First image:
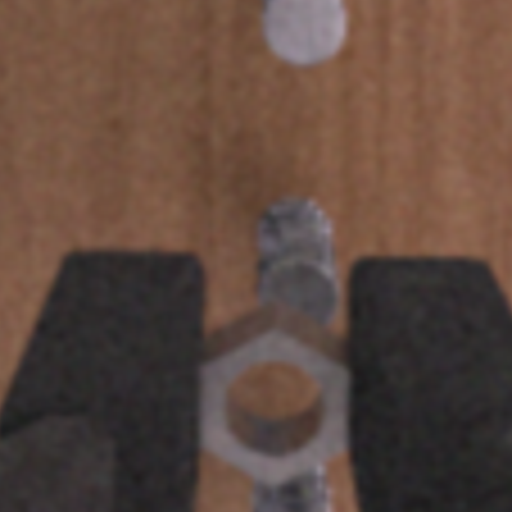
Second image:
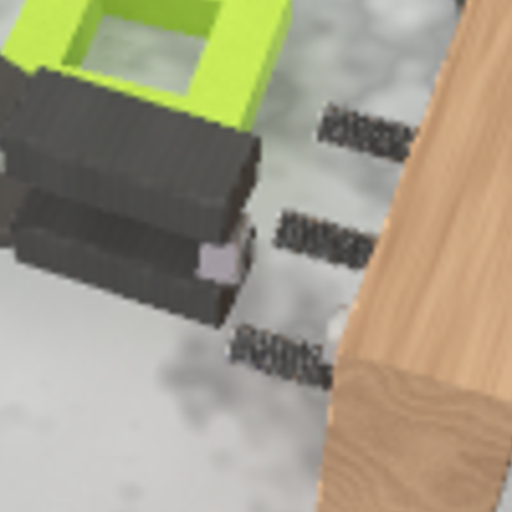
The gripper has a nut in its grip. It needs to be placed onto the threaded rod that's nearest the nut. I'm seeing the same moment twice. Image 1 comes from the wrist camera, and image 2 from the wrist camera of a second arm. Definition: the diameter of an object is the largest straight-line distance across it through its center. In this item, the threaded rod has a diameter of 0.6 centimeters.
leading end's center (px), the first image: (274, 372)
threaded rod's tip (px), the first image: (298, 299)
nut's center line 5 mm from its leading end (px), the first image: (274, 408)
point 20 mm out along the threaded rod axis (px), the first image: (306, 406)
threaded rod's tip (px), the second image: (278, 227)
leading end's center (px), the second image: (243, 250)
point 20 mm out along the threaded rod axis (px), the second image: (137, 186)
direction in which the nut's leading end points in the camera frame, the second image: [0.98, 0.19, -0.07]
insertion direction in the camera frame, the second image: [0.95, 0.29, -0.12]
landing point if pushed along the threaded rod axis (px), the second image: (268, 257)
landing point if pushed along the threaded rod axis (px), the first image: (274, 355)
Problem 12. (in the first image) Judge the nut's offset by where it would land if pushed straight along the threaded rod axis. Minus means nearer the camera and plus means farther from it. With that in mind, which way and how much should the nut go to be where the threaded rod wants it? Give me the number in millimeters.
-3.9 mm
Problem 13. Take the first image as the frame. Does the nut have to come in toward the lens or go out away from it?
in
